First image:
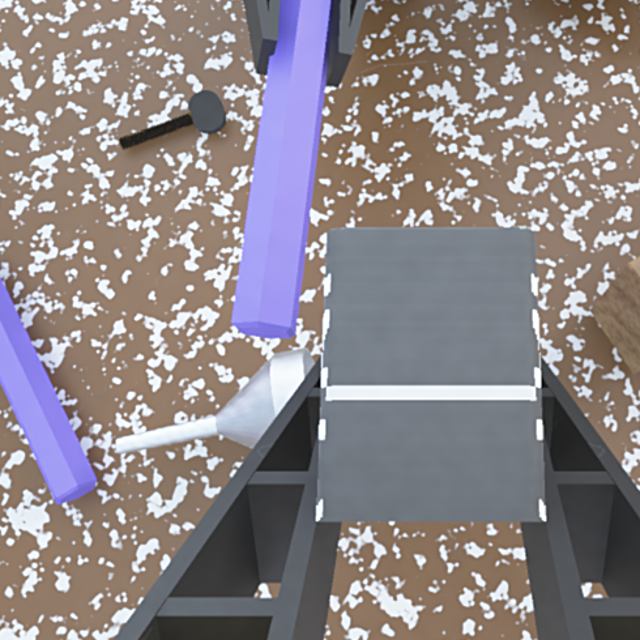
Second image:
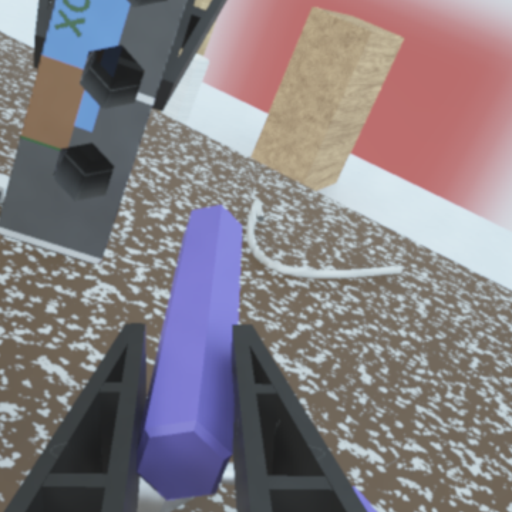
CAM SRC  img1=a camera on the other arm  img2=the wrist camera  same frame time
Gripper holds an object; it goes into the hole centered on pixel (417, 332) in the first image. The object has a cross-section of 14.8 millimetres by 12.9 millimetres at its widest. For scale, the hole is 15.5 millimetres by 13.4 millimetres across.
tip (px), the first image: [263, 333]
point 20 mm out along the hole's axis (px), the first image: [418, 244]
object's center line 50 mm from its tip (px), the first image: [290, 129]
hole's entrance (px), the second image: [83, 172]
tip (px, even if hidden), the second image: [212, 230]
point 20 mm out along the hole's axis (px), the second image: [72, 199]
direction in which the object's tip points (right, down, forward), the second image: [0.08, -0.41, 0.91]
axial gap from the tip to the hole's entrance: 1 mm
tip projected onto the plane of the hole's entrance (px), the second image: [212, 229]
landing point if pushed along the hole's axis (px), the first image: [263, 335]
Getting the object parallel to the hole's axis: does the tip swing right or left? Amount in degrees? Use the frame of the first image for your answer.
right, 4°
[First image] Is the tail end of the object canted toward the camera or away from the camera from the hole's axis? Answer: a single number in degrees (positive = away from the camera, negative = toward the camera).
0
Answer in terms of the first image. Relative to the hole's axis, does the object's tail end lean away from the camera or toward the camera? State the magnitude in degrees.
0°
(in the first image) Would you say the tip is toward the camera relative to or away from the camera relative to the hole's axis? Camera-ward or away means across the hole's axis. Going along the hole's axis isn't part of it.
away
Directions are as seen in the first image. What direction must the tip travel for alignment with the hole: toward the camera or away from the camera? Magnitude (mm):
toward, 8 mm
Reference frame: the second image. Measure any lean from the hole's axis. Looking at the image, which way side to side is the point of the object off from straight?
Right
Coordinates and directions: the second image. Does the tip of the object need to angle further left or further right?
Further left
